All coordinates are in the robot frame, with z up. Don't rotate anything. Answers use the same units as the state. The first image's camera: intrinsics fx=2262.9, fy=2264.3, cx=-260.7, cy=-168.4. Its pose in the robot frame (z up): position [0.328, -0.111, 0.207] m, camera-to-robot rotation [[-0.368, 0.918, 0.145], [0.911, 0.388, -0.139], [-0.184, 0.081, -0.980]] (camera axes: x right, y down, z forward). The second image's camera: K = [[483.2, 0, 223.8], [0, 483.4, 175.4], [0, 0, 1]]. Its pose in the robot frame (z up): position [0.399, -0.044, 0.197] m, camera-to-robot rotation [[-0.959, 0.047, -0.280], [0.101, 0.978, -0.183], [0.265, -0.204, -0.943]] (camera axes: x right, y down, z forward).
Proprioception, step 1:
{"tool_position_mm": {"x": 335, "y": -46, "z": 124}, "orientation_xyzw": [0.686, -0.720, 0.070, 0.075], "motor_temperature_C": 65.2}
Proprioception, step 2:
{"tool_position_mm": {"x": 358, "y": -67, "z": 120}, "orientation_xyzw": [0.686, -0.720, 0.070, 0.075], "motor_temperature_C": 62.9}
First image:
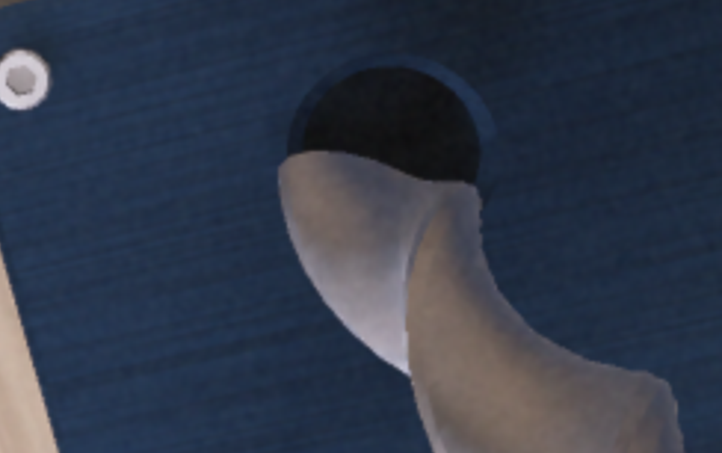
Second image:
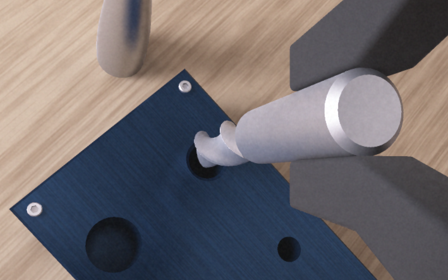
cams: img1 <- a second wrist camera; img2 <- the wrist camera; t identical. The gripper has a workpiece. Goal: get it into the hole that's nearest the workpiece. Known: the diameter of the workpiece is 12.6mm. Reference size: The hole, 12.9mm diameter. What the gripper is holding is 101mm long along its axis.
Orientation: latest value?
[0.686, -0.720, 0.070, 0.075]

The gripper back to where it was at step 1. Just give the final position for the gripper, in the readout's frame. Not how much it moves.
{"x": 335, "y": -46, "z": 124}

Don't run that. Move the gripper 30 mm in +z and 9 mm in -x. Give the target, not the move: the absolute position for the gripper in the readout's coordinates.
{"x": 349, "y": -67, "z": 150}
